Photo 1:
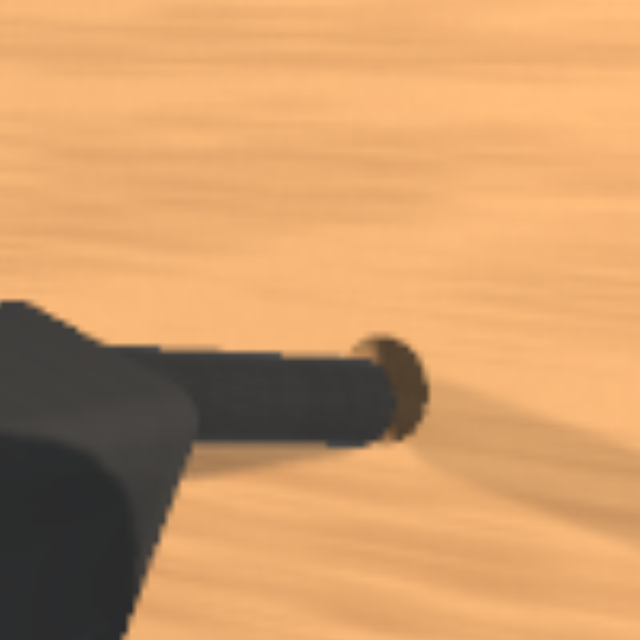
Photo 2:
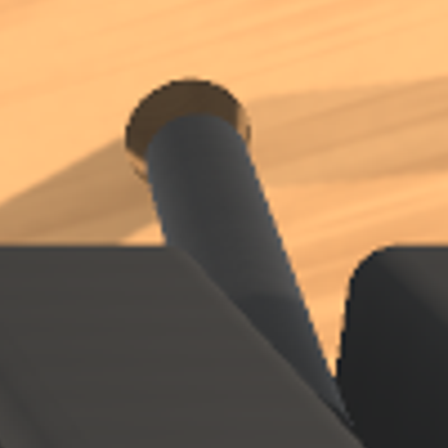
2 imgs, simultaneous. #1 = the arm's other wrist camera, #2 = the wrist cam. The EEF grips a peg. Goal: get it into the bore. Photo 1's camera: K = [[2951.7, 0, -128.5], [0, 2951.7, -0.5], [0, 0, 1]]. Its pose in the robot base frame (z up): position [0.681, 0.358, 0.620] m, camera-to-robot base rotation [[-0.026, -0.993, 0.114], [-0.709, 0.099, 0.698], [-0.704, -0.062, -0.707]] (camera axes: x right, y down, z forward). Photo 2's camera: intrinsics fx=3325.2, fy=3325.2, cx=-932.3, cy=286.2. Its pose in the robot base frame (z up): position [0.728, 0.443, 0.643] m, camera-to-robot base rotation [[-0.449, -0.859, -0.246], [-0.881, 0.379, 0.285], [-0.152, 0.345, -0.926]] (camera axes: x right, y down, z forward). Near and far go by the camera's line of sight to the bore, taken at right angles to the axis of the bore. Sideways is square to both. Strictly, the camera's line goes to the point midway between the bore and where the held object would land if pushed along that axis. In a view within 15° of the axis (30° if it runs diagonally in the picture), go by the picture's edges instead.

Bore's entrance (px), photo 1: (382, 389)
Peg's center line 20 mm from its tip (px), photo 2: (244, 311)
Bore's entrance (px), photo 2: (187, 136)
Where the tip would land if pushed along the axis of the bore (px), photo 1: (382, 401)
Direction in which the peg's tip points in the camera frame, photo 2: [0.22, -0.32, 0.92]
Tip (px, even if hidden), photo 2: (195, 157)
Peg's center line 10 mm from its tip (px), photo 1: (225, 397)
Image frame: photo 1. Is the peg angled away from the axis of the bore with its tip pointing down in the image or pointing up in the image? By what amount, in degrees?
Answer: Down, 3°
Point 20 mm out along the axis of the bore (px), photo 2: (275, 303)
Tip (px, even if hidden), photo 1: (367, 402)
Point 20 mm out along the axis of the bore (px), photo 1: (105, 404)
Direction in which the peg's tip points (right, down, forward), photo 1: [0.74, 0.11, 0.66]
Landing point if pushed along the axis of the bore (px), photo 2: (190, 149)
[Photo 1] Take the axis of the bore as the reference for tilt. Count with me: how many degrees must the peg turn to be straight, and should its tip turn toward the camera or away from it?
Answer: 3 degrees, away from the camera.
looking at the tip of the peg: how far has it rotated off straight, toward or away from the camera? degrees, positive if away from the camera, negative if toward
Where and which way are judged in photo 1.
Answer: -3°
